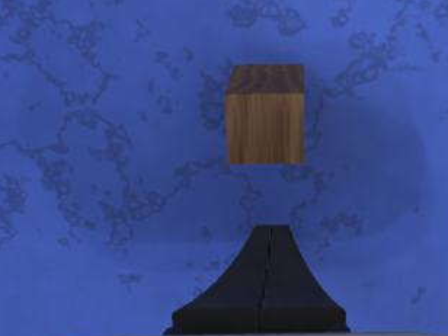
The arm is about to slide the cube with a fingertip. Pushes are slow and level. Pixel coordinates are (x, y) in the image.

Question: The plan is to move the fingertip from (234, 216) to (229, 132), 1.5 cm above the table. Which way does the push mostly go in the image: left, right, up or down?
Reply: up

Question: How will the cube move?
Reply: It slides, and turns clockwise by about 30° (seen from above).
